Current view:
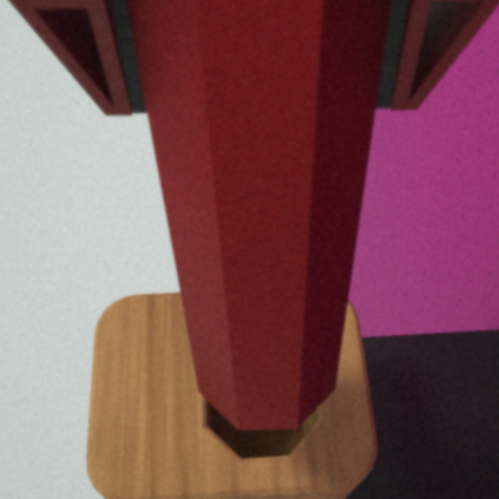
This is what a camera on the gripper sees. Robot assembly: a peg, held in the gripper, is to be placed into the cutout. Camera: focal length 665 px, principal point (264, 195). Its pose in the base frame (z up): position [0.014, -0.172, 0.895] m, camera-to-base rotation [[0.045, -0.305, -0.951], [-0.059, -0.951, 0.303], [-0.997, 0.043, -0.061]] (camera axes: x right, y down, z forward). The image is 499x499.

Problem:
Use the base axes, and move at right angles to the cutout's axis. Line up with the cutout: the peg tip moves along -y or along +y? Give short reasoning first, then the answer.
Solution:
Move right ≈ -0.2 mm, along [0.02, -0.07, -1.00]
Move down in the image ≈ -1.7 mm, along [0.23, -0.97, 0.07]
y: -0.2 × -0.07 + -1.7 × -0.97 = 1.7 mm
=> +y
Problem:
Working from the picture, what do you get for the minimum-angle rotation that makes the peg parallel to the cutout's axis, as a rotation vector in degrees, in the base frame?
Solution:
[0, 2, -11]
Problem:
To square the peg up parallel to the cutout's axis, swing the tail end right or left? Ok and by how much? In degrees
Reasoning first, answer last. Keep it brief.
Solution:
Tip at (266, 364)
50 mm back along its center line: (263, 222)
If it were straight, that would be at (276, 272)
The difference has a component of 12.4 px left
At about 5.96 px/mm, that's 12.4 / 5.96 = 2.1 mm
Its tail end leans asin(2.1 / 50) = 2° that way, so its tip points right
=> right, 2 degrees
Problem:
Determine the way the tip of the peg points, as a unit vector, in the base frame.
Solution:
[-0.91, -0.42, -0.03]
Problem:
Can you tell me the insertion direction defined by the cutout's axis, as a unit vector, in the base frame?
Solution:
[-0.97, -0.23, 0.00]
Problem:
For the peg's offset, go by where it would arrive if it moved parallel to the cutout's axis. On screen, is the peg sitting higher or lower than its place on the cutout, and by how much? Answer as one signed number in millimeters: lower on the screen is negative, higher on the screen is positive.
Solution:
-1.7 mm
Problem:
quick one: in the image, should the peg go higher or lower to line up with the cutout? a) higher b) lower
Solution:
a
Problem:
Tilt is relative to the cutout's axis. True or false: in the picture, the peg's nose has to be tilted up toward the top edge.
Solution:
True
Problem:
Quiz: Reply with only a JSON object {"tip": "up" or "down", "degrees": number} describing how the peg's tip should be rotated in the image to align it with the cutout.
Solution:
{"tip": "up", "degrees": 11}
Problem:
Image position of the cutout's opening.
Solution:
(261, 397)
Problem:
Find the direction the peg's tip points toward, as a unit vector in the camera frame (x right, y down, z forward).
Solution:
[0.01, 0.68, 0.74]
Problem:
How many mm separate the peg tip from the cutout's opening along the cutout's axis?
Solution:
Hard to tell when looking along the axis: about 22 to 42 mm. A look from the side would help.
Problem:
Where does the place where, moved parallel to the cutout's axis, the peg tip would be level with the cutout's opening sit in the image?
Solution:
(262, 403)
